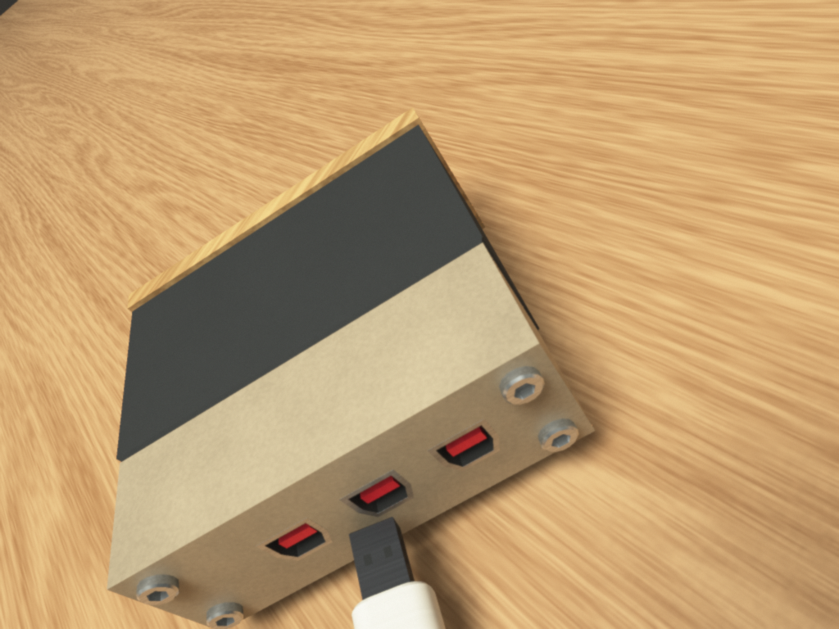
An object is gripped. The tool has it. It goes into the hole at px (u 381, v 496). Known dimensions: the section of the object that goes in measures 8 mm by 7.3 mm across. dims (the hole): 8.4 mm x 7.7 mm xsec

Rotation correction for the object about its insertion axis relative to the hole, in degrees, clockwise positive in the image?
-13
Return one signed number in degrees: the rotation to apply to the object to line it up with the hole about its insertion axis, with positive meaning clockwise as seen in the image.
-13
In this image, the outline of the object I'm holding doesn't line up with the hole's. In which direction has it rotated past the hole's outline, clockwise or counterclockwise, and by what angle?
Clockwise, 13°.
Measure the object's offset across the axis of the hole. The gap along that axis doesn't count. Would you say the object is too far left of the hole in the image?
Yes
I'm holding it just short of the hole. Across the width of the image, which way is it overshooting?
To the left.
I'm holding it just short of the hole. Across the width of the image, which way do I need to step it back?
To the right.
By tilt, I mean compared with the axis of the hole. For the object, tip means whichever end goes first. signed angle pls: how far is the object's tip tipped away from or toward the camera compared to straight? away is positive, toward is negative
-2°
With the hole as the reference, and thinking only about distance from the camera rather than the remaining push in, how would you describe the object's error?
Further from the camera than the target
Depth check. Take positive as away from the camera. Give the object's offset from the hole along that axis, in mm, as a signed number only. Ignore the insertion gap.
+8.2
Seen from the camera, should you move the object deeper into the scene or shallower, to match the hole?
Shallower
